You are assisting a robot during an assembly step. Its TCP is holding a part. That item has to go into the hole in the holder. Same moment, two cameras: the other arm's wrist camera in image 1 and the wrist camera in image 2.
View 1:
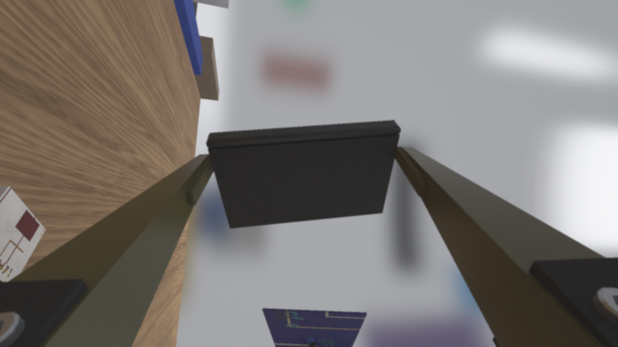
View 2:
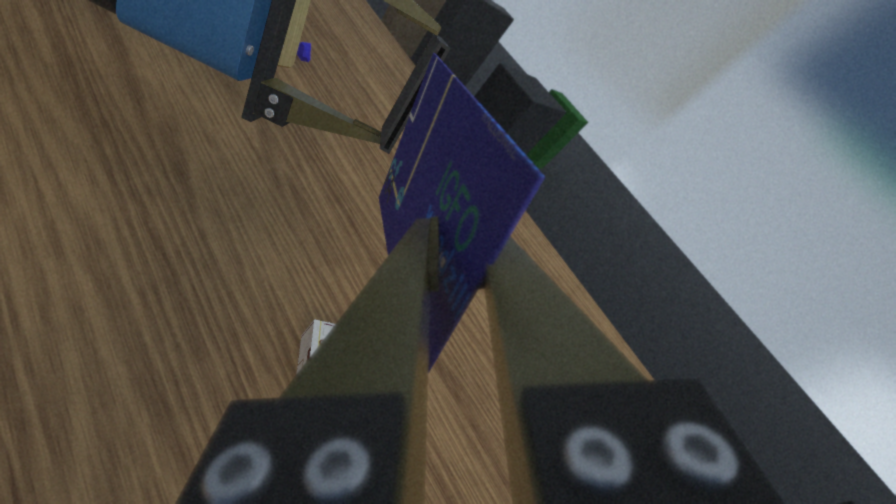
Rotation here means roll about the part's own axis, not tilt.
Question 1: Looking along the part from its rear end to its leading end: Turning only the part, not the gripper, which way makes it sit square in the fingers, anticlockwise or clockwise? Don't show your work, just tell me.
Anticlockwise

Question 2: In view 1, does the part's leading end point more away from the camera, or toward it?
Toward
